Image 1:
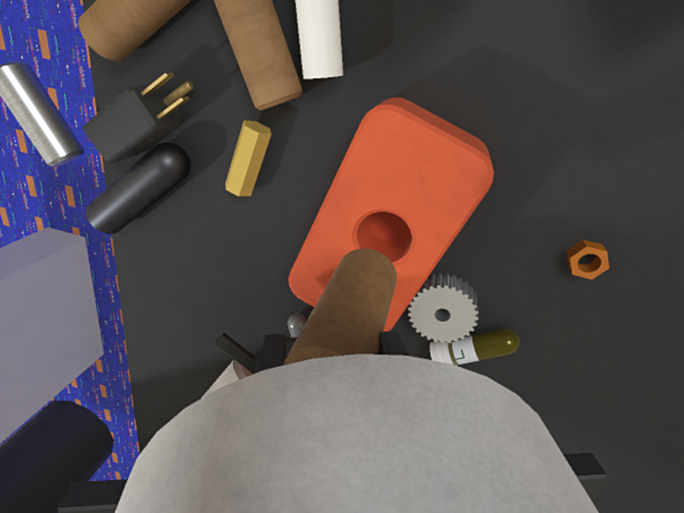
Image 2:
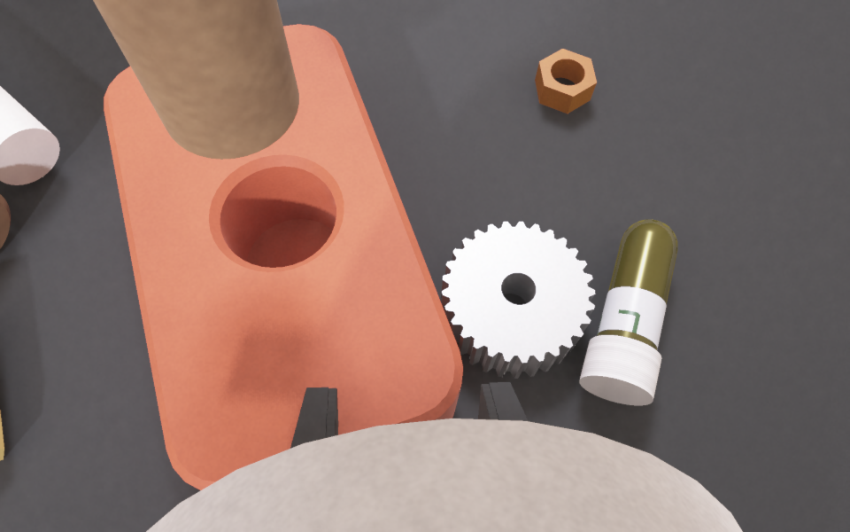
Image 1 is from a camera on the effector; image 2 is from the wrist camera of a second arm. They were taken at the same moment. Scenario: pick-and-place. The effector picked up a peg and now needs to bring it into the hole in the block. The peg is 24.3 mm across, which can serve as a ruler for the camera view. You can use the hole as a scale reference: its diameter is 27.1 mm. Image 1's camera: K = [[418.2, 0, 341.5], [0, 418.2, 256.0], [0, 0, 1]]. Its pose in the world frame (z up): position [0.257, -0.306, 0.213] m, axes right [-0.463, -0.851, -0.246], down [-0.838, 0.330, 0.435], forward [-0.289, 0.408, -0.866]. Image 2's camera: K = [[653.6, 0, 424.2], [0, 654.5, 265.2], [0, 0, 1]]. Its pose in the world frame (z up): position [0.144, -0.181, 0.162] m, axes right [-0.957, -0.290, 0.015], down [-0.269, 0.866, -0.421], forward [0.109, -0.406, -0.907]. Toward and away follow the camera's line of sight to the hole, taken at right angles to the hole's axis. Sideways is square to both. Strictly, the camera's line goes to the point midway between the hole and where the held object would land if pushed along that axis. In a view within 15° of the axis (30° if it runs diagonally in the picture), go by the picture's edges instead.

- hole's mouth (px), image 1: [383, 239]
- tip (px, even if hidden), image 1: [367, 273]
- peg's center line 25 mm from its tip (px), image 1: [354, 306]
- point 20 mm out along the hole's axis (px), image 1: [375, 257]
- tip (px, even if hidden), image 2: [233, 109]
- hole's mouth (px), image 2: [276, 210]
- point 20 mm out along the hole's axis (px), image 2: [258, 162]
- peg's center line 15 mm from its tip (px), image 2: [210, 49]
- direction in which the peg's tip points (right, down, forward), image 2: [-0.01, 0.42, 0.91]
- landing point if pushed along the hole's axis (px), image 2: [273, 209]
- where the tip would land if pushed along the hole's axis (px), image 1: [382, 237]
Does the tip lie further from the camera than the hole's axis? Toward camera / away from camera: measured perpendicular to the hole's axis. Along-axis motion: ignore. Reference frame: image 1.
no
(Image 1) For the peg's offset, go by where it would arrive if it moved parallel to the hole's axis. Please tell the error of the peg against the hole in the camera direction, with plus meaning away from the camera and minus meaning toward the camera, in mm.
-0.7 mm
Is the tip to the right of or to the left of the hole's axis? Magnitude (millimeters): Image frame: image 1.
left, 0.6 mm
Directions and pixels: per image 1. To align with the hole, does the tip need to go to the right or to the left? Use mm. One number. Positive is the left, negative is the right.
-0.6
